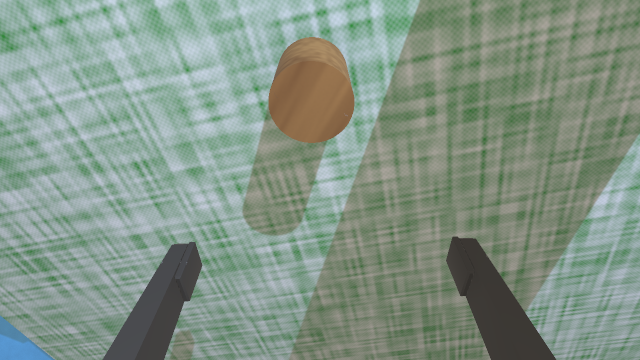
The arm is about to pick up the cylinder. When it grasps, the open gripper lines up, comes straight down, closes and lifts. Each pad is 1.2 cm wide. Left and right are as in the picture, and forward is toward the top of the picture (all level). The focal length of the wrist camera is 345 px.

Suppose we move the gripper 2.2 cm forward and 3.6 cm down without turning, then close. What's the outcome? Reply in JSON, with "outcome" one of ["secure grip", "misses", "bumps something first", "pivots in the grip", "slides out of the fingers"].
{"outcome": "misses"}

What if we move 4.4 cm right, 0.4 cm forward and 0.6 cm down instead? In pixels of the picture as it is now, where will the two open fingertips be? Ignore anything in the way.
(329, 231) and (573, 226)

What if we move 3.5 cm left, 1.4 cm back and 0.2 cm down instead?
(112, 276) and (342, 272)

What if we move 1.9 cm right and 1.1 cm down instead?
(260, 229) and (490, 225)

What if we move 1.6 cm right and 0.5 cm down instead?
(249, 243) and (490, 238)

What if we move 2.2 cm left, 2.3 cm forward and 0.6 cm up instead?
(100, 212) and (394, 206)

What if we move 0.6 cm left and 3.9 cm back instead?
(204, 321) and (414, 317)

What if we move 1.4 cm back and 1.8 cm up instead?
(192, 325) and (457, 321)
